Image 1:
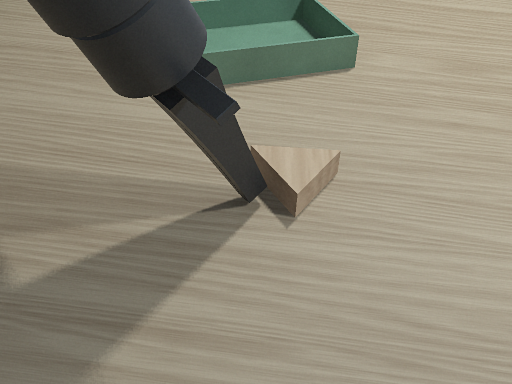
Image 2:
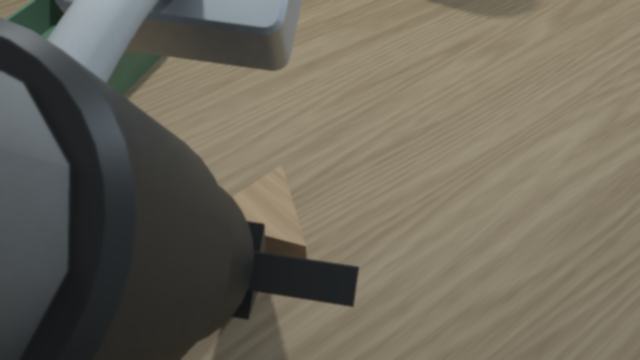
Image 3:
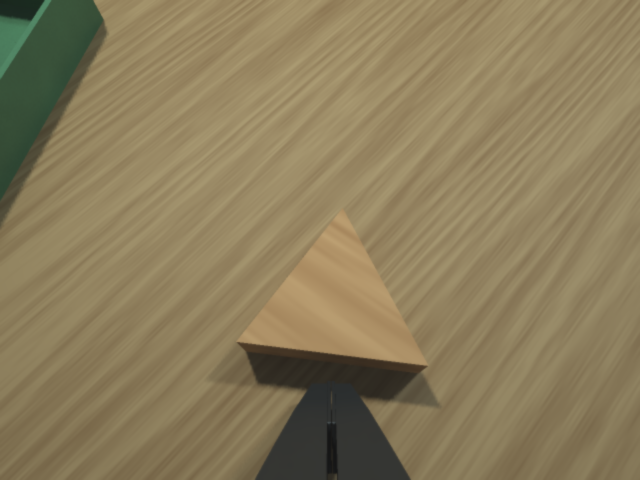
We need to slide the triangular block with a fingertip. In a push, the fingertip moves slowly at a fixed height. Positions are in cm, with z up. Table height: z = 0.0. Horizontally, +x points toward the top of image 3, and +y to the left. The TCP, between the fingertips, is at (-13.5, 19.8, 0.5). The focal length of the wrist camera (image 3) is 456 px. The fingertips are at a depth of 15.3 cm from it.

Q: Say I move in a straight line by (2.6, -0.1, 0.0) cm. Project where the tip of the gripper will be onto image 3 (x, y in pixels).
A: (333, 326)

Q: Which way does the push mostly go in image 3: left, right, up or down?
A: up

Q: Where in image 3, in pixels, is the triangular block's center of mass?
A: (334, 307)

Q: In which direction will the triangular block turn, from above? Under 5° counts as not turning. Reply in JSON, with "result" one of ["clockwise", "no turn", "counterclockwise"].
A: {"result": "no turn"}
